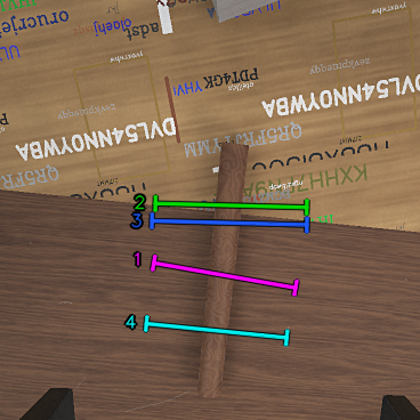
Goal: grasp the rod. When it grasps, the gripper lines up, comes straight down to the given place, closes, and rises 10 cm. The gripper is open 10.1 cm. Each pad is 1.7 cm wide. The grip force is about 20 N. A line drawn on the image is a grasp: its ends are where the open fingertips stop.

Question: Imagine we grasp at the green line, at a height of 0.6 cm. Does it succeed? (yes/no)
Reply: yes
